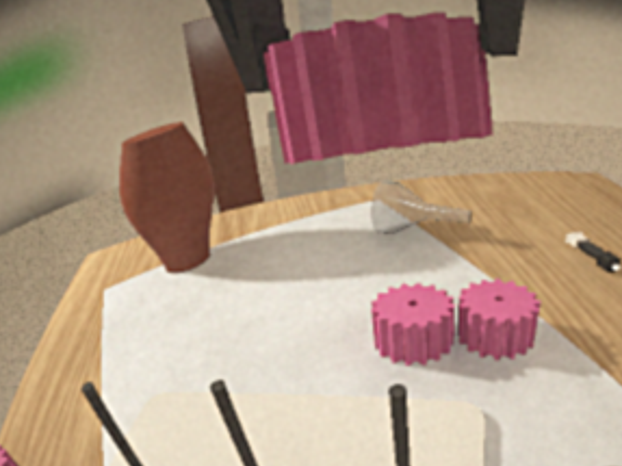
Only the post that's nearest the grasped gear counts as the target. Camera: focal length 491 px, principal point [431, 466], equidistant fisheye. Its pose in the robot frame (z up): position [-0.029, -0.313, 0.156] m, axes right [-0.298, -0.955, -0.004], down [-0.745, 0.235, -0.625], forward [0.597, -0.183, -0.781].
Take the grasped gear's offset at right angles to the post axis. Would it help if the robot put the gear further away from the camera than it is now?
No
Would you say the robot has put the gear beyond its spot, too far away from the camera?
Yes
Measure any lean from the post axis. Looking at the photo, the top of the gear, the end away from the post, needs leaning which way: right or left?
right
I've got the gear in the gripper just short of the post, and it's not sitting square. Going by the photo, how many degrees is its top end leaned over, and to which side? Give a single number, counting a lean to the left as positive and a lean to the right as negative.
5°
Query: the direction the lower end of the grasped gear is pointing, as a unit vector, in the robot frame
[-0.20, -0.04, -0.98]
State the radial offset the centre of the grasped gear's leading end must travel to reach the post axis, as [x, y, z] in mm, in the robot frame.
[-2.4, 1.7, 0.0]
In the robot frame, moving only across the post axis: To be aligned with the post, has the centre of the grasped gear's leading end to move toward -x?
yes
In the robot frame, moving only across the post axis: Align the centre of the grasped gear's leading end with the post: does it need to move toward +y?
yes
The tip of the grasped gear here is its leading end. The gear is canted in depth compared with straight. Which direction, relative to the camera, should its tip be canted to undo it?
Away from the camera
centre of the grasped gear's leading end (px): [388, 144]
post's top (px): [397, 389]
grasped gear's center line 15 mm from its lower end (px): [378, 75]
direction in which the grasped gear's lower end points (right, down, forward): [0.10, 0.75, 0.65]
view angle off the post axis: 48°
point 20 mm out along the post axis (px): [393, 331]
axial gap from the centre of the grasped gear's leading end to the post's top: 67 mm
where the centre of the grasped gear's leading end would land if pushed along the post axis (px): [401, 383]
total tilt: 12°
